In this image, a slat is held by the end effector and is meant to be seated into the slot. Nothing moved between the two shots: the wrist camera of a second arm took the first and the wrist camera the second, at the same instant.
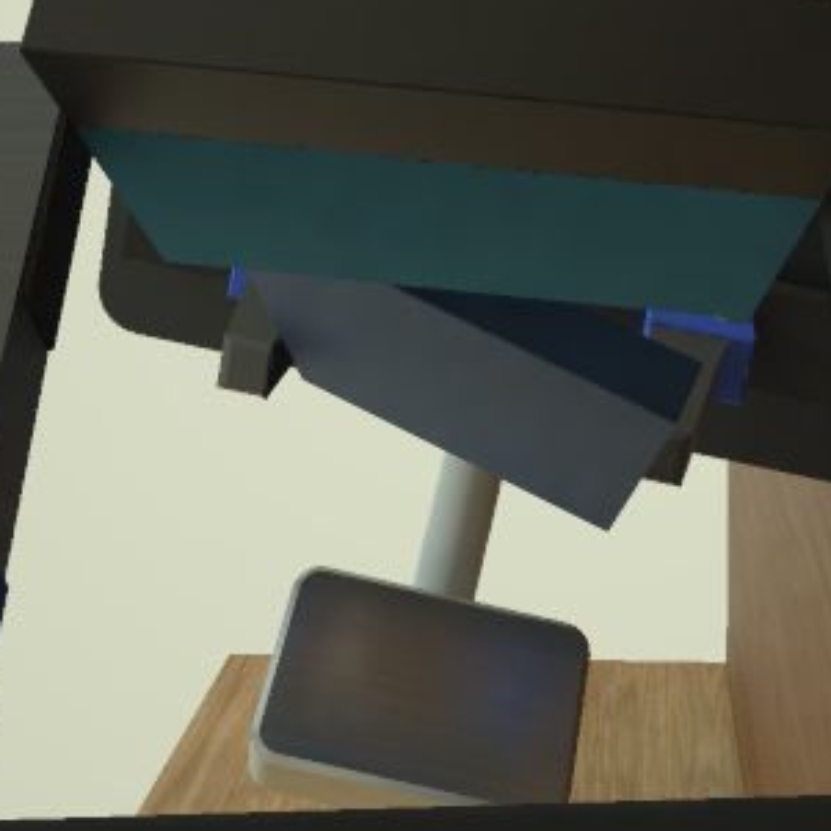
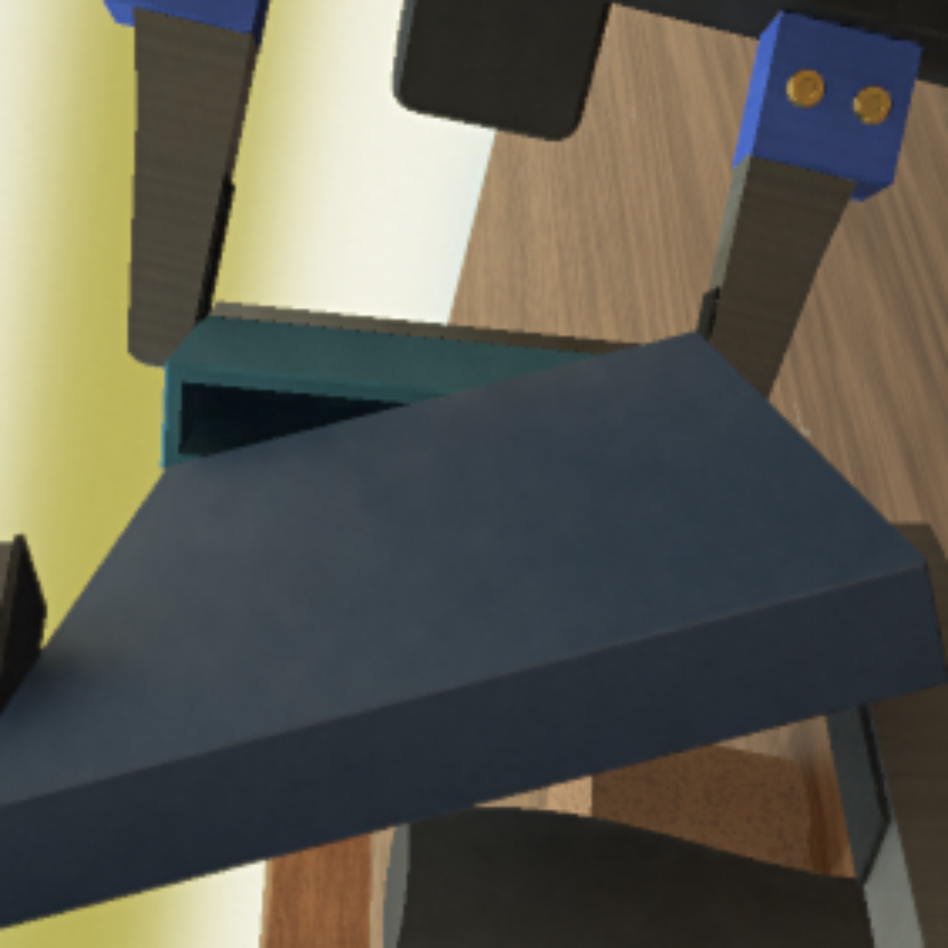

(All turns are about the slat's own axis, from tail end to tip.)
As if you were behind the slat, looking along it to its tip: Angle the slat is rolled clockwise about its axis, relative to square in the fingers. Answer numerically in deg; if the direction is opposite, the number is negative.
-14
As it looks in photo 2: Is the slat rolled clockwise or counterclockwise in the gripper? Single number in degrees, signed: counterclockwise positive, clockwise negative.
14
